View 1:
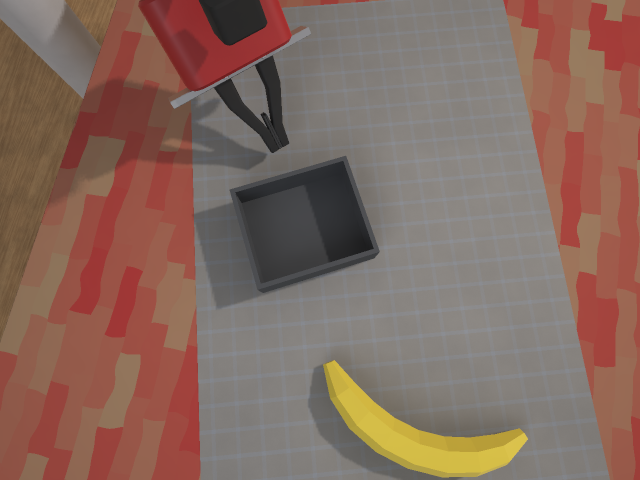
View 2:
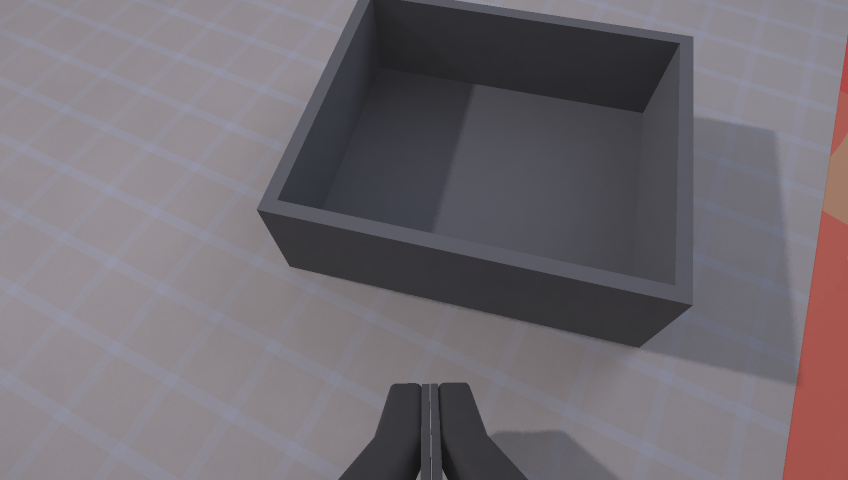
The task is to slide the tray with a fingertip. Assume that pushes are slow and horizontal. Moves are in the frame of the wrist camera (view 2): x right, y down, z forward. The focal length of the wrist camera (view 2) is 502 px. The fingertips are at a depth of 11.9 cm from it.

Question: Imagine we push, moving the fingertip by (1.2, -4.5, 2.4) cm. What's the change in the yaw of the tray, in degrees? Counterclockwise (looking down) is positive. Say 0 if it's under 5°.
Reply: 0

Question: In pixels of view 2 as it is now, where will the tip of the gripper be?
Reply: (472, 215)
